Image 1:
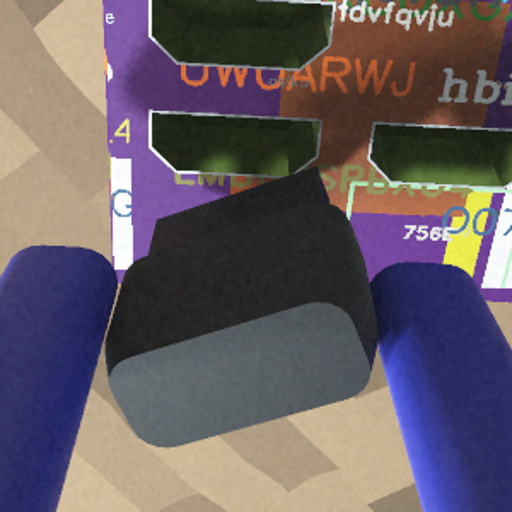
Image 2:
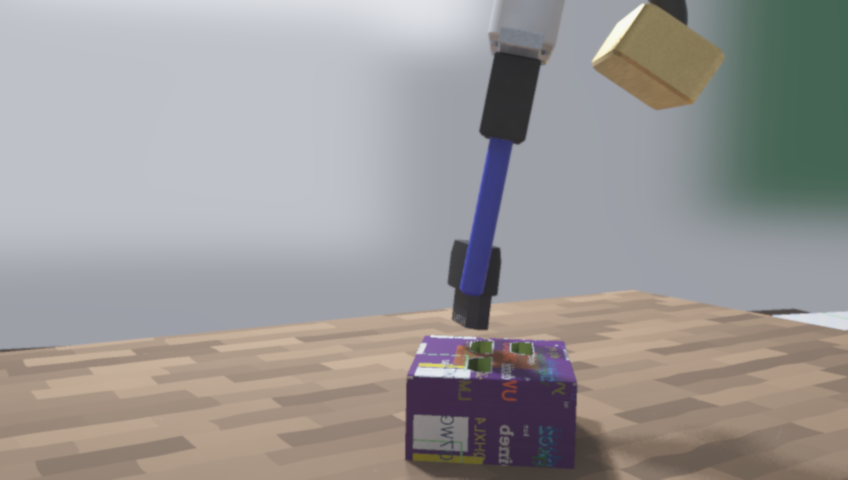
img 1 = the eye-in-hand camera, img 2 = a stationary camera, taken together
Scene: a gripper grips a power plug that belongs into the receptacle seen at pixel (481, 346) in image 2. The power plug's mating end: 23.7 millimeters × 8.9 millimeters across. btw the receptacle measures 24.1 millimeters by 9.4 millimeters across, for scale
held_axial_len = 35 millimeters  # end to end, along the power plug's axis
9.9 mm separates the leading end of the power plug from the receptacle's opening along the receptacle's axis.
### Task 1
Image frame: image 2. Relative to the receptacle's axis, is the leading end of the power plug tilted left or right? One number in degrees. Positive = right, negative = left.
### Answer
-5.0
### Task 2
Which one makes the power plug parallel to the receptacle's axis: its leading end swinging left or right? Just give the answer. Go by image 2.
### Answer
right
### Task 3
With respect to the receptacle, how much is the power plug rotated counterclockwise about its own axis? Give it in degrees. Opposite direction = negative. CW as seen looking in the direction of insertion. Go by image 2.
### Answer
+24.3
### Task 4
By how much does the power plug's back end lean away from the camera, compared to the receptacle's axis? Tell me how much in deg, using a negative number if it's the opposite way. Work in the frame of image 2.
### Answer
+1.1
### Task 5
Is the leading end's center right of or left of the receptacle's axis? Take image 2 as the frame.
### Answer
left
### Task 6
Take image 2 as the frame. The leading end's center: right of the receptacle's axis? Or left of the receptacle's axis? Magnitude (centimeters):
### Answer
0.63 cm left
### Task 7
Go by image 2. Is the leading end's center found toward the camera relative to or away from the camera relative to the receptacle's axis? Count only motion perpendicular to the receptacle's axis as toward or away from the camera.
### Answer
toward
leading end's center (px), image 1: (246,219)
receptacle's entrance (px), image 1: (234,145)
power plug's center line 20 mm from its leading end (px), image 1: (242,298)
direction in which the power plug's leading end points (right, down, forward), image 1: [0.03, -0.46, 0.89]
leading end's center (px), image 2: (467,324)
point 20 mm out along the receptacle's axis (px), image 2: (482,300)
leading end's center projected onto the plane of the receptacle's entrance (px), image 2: (467,347)
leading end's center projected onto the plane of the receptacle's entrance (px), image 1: (247,182)
